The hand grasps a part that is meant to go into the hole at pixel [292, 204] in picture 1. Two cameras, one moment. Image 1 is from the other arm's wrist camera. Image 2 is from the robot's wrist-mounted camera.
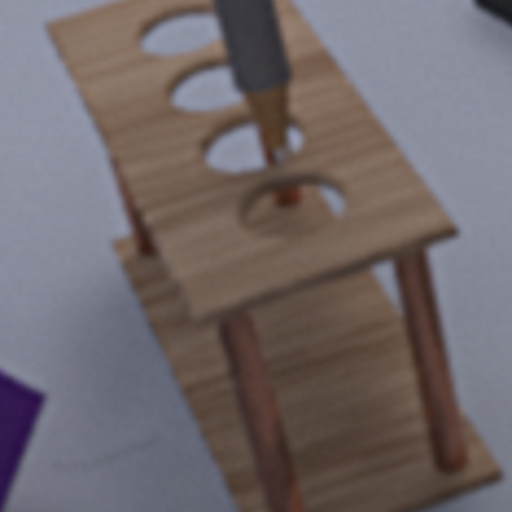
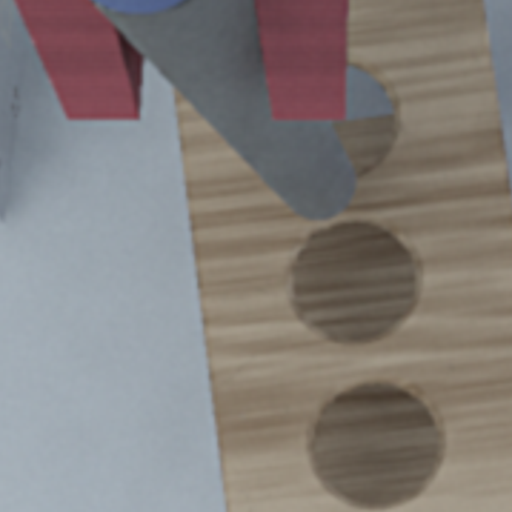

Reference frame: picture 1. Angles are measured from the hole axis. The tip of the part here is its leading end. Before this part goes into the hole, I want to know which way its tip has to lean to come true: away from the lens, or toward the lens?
Away from the lens
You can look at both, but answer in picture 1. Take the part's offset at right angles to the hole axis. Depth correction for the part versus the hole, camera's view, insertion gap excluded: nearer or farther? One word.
nearer
